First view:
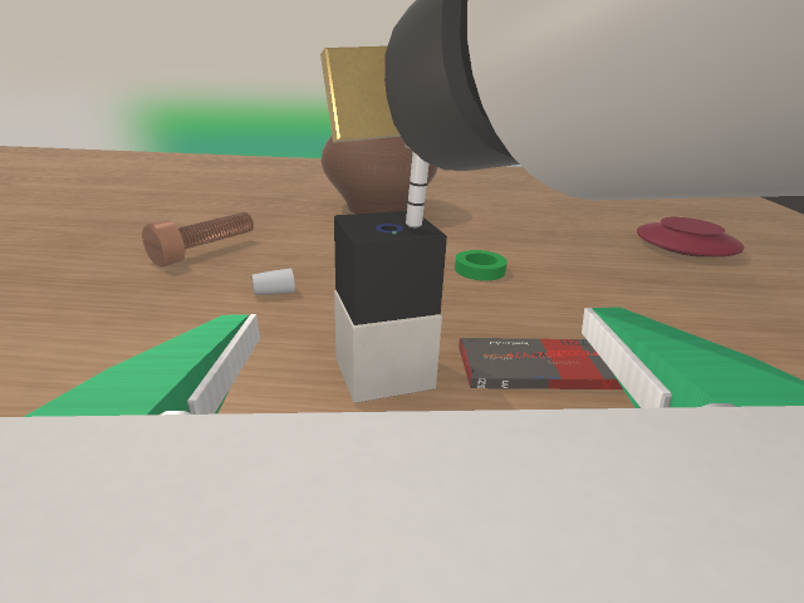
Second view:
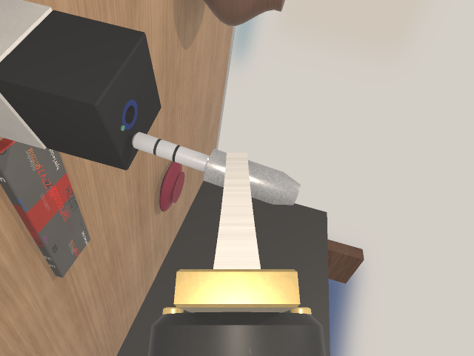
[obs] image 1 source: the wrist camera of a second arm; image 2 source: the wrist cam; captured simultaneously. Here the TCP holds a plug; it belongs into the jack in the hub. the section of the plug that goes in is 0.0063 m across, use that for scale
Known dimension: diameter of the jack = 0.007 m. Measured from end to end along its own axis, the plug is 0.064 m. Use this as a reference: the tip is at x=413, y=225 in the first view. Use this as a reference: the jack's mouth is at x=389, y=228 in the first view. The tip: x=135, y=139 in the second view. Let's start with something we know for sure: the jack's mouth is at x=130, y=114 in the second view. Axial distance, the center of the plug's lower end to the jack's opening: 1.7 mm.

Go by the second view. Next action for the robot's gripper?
Tilt the plug's rear end 4° up in the image, pivoting on its tip. Move the plug 8.2 mm up in the image and 5.0 mm towards the camera. Then guide it straight in.
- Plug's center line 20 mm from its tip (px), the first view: x=419, y=174
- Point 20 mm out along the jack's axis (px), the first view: x=390, y=177
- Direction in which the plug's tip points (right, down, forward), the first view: [-0.08, 0.88, 0.47]
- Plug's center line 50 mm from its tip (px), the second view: x=260, y=182
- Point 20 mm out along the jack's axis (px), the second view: x=183, y=128
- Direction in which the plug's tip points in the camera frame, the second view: [-0.94, -0.32, 0.06]
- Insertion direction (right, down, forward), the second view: [-0.96, -0.26, 0.07]
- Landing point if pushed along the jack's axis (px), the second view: x=130, y=138
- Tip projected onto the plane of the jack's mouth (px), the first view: x=413, y=229
